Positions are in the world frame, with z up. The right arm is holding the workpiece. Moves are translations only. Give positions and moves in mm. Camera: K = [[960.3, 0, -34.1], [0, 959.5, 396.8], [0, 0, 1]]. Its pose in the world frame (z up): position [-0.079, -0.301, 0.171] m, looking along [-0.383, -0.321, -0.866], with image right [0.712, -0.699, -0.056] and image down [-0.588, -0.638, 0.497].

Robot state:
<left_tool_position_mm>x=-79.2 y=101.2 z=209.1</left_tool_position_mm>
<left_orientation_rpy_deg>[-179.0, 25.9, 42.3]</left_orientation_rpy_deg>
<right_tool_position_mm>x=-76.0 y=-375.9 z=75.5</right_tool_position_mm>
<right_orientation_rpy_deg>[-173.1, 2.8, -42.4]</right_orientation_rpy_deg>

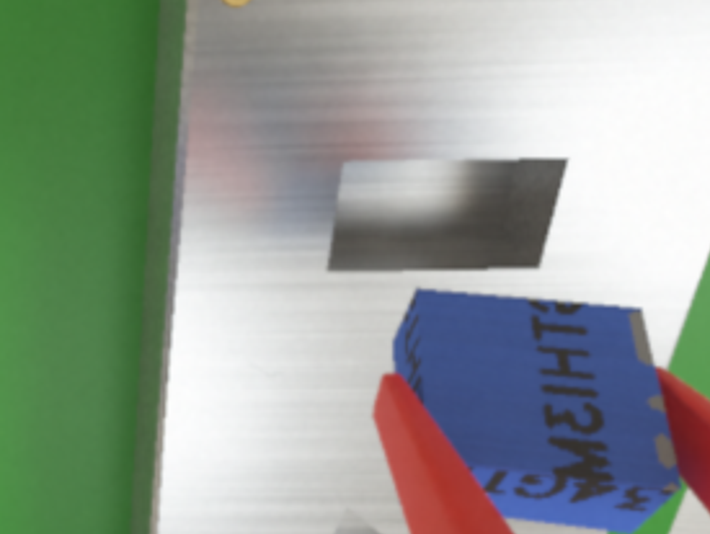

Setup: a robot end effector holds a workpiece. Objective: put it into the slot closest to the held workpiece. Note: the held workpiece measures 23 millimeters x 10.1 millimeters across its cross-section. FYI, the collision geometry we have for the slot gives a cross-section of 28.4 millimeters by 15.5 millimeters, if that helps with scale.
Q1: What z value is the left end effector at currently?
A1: 209.1 mm
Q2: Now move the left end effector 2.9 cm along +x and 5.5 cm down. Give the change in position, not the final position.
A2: x=29.0 y=0.0 z=-55.0
